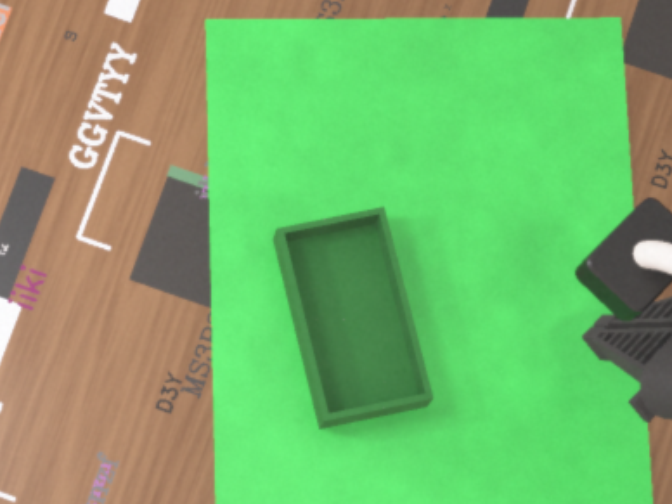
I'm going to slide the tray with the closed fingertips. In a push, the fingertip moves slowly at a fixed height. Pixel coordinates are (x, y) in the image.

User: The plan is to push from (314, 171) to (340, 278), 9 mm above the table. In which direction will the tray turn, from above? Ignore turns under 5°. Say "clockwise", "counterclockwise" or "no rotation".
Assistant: no rotation
